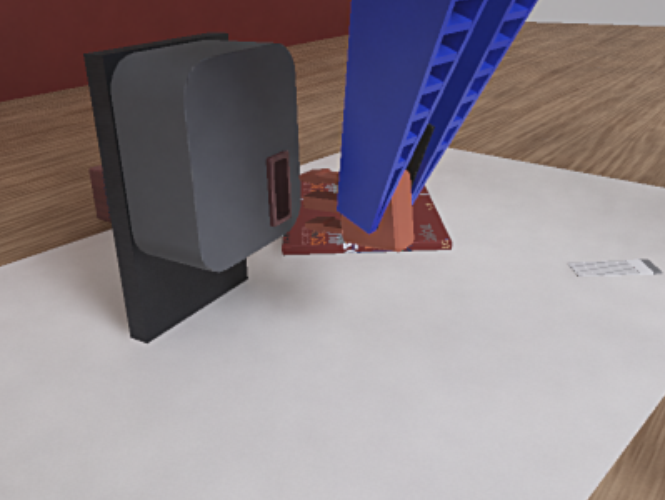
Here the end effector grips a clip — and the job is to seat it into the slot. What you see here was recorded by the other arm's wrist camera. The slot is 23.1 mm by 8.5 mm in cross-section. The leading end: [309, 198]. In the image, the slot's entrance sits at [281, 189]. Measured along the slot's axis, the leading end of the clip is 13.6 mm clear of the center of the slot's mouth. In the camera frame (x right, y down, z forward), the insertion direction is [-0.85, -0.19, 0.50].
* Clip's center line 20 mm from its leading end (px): [353, 204]
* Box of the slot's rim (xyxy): [273, 156, 289, 221]
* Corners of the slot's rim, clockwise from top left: [273, 162], [286, 156], [289, 214], [277, 221]
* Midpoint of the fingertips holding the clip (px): [371, 212]
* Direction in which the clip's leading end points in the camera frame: [-0.77, -0.15, 0.62]
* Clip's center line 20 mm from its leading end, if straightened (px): [357, 207]
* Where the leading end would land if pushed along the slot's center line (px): [278, 193]
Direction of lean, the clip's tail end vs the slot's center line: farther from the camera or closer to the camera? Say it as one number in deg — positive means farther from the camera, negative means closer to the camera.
-8
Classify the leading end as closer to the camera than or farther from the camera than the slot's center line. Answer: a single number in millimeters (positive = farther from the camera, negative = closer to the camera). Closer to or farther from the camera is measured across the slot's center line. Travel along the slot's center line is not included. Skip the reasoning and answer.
-1.6
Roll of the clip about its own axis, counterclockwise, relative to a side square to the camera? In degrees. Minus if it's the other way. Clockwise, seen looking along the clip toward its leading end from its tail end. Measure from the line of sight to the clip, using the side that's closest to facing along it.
22
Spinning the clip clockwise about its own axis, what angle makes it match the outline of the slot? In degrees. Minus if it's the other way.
0
